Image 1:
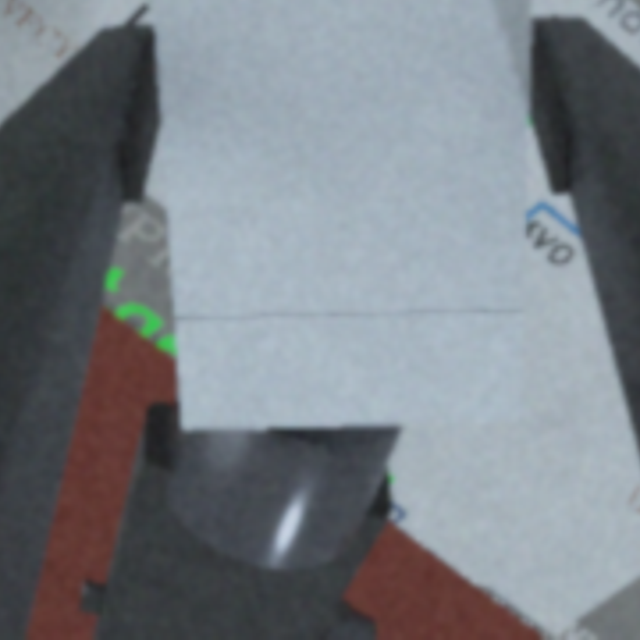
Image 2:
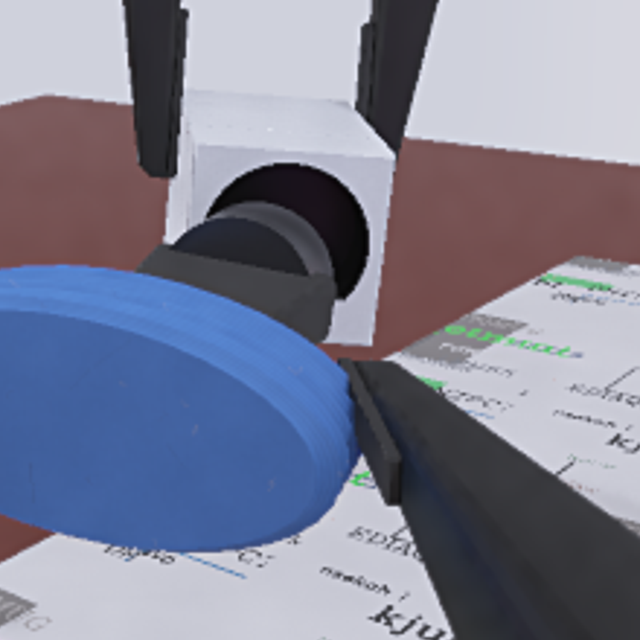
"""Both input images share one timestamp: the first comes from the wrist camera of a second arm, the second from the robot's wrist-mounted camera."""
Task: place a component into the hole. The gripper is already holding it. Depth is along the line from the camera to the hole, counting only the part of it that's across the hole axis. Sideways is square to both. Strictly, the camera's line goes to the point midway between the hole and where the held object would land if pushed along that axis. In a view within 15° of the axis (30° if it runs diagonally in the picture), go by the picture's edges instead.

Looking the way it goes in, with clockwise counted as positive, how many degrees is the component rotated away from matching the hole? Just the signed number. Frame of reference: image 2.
+2.0
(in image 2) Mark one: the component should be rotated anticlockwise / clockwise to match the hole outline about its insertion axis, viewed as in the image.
anticlockwise
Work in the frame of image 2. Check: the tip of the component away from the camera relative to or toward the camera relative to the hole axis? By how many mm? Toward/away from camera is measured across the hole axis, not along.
Away, 0.2 mm
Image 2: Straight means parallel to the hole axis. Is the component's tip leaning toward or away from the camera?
It's leaning away from the camera.
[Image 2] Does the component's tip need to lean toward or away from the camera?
It needs to lean toward the camera.
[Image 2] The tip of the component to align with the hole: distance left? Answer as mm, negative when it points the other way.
-4.6
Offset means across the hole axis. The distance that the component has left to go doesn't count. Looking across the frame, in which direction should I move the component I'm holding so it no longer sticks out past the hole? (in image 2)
To the right.
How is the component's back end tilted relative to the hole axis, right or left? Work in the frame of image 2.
Left
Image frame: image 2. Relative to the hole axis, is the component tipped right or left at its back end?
Left
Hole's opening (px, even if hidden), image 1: (349, 316)
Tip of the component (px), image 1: (305, 370)
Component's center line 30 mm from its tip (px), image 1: (205, 618)
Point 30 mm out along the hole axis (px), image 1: (354, 573)
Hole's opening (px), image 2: (284, 245)
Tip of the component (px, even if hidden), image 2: (259, 276)
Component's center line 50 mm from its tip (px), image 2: (142, 372)
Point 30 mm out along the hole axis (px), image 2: (315, 315)
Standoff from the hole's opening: 7.7 mm
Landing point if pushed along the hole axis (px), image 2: (253, 259)
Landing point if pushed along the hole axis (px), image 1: (303, 300)
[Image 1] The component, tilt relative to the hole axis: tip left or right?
Right
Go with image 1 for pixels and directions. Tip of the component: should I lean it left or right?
Left.
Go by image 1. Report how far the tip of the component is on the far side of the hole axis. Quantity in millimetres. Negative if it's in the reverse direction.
2.3
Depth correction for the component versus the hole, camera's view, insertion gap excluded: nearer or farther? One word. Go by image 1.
nearer
